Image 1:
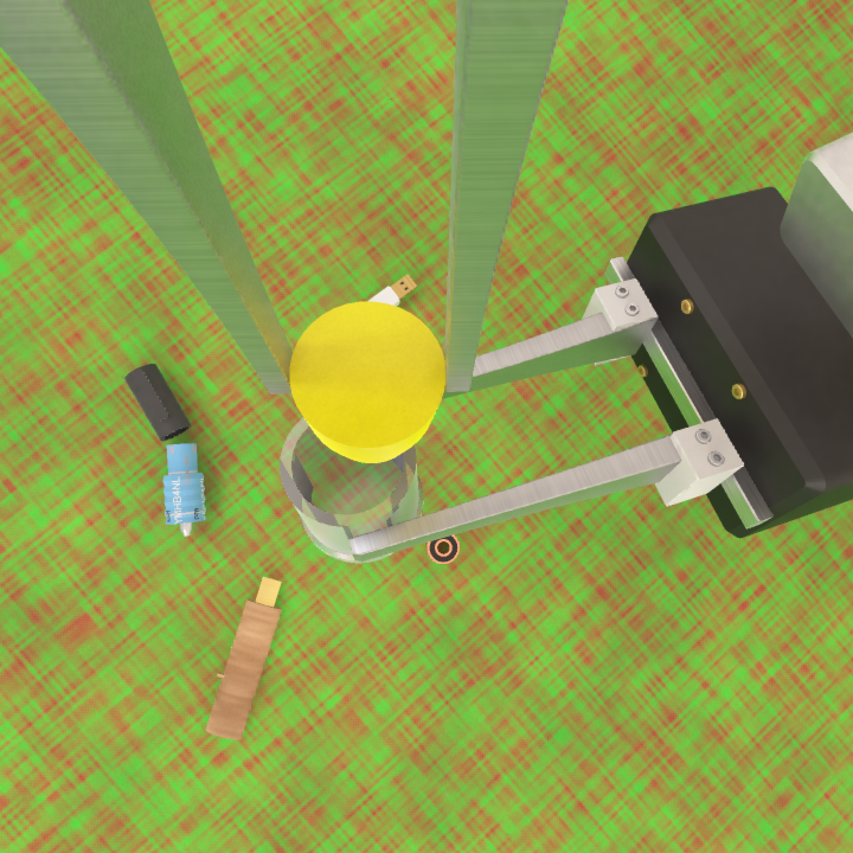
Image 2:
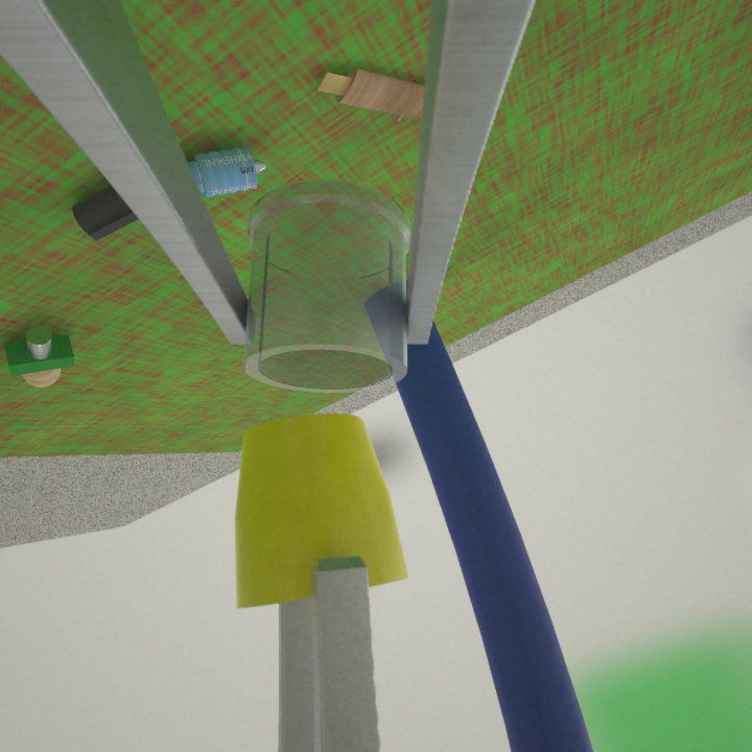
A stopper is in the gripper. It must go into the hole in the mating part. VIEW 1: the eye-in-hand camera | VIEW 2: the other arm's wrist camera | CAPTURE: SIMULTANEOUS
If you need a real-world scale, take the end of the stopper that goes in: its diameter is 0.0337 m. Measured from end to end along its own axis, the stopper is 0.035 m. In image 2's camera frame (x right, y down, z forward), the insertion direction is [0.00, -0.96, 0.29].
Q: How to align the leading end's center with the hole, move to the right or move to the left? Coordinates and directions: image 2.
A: Right
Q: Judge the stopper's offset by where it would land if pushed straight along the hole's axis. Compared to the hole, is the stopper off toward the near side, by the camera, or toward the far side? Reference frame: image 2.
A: Toward the near side, 10 mm.
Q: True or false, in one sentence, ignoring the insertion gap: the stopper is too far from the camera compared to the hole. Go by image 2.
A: False, it is not too far from the camera.
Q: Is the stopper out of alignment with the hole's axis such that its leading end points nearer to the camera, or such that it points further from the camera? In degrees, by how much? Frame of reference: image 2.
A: 2.1° further
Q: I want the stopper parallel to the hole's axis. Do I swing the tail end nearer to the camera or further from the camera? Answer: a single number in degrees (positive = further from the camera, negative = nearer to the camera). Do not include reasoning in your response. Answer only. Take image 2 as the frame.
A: +2.1
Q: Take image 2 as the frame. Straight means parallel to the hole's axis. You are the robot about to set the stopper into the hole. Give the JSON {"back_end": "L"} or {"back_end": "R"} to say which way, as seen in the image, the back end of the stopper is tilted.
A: {"back_end": "R"}
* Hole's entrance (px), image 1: (348, 460)
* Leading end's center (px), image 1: (371, 416)
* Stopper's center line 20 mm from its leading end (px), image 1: (370, 392)
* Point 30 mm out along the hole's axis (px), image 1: (334, 417)
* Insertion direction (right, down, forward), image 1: [0.00, 0.42, 0.91]
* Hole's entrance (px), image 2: (326, 371)
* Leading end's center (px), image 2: (304, 430)
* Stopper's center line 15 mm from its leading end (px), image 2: (312, 496)
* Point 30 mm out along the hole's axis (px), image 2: (322, 492)
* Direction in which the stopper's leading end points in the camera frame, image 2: [-0.16, -0.94, 0.31]
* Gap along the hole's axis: 17 mm
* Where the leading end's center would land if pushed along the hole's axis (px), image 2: (307, 359)
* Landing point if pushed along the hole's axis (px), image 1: (376, 440)
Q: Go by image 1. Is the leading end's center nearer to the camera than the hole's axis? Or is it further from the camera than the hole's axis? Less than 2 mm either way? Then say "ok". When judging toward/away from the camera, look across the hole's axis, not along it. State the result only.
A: Further
